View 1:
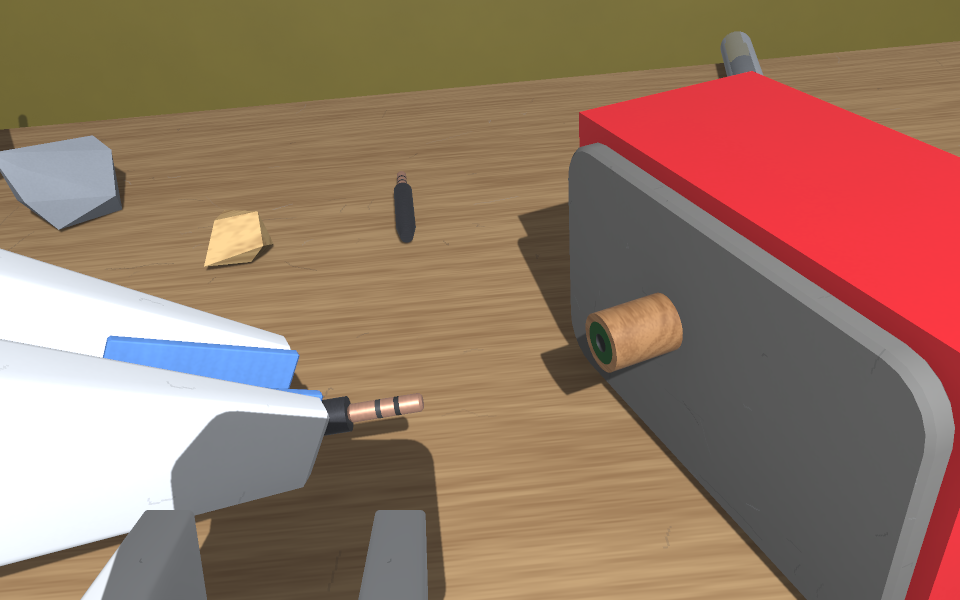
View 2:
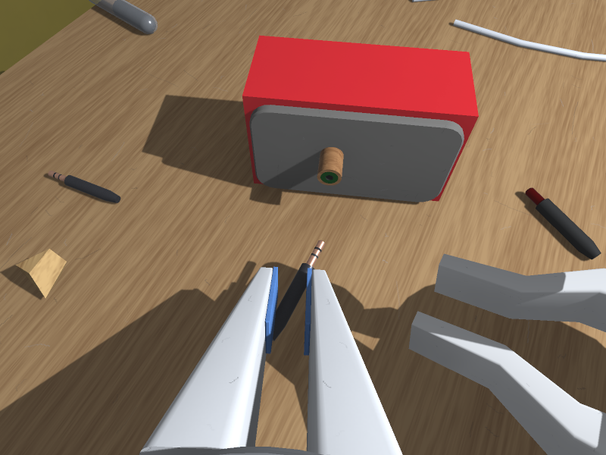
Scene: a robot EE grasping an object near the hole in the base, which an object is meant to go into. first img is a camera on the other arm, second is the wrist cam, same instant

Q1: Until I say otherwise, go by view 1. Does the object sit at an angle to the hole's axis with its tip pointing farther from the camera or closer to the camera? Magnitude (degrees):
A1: closer, 19.1°
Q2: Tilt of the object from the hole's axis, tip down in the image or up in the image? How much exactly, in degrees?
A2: down, 9.1°
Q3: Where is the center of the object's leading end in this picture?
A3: (422, 401)
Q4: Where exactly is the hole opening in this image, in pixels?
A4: (600, 343)
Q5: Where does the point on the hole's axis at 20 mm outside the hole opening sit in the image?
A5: (509, 373)
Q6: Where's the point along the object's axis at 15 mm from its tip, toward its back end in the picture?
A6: (343, 414)
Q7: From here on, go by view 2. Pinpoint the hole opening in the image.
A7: (329, 177)
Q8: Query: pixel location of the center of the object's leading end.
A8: (322, 241)
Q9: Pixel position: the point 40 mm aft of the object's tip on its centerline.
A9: (280, 318)
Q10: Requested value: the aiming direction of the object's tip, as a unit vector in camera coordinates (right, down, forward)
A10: [0.46, -0.80, 0.40]
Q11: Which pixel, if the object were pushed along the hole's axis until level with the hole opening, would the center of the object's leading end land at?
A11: (329, 177)
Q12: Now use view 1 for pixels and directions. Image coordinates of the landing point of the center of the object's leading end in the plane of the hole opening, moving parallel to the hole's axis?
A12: (600, 342)
